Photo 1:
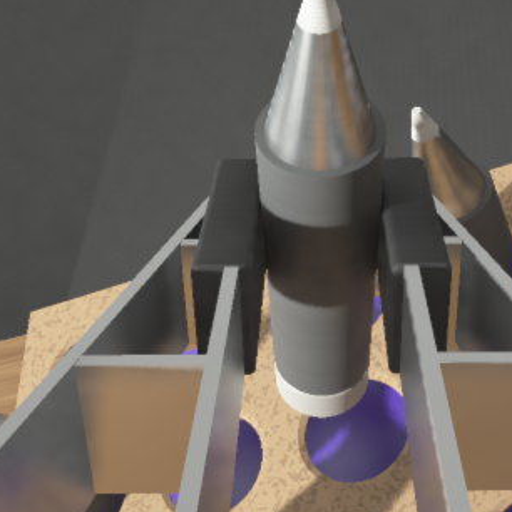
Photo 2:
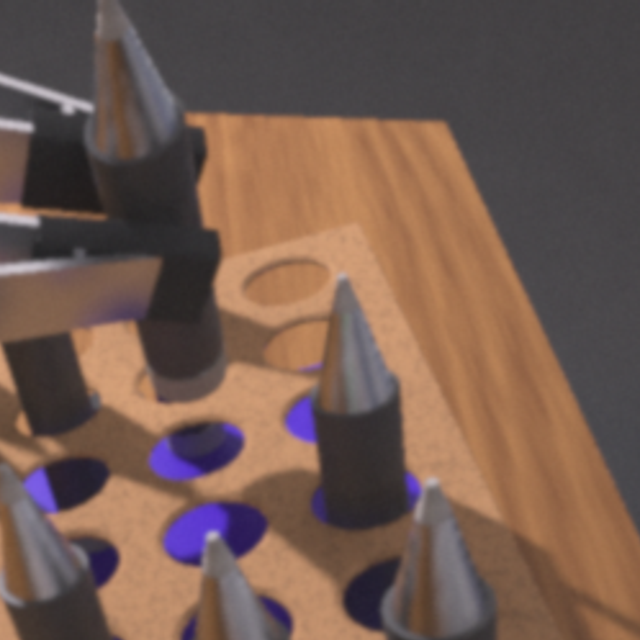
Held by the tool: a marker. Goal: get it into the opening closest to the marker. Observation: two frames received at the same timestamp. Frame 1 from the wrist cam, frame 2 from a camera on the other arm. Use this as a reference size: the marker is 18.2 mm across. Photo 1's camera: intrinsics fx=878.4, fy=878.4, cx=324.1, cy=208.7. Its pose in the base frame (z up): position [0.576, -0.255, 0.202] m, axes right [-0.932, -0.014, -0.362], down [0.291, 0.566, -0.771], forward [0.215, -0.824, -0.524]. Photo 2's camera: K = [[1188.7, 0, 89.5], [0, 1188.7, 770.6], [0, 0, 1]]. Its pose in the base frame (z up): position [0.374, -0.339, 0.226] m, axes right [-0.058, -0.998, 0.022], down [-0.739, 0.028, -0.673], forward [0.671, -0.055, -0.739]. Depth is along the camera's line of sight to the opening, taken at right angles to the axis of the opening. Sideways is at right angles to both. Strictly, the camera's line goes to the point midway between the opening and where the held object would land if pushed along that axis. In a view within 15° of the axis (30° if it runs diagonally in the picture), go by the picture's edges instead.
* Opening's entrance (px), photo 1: (355, 426)
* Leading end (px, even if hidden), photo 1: (322, 377)
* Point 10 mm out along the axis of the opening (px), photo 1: (339, 406)
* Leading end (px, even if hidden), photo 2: (189, 373)
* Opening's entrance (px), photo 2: (196, 446)
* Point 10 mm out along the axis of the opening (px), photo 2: (188, 410)
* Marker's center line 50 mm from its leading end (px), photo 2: (151, 204)
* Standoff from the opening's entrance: 19.6 mm
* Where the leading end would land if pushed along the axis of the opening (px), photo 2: (204, 444)
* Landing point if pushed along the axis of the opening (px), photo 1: (354, 418)
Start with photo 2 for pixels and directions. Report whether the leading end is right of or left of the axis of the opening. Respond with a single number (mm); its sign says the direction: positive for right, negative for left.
1.9
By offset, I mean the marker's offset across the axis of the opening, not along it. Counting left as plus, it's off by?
-1.9 mm
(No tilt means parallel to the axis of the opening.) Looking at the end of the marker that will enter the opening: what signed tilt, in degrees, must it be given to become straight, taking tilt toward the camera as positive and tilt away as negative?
21°
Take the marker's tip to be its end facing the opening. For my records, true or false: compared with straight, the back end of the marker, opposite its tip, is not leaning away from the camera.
True
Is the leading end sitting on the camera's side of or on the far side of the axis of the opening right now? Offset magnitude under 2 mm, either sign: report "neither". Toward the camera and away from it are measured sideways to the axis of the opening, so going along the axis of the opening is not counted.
neither
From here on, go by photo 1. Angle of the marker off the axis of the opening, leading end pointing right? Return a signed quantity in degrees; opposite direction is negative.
-18
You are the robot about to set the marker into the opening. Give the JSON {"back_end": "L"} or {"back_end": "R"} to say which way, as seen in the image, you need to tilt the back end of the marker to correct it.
{"back_end": "L"}
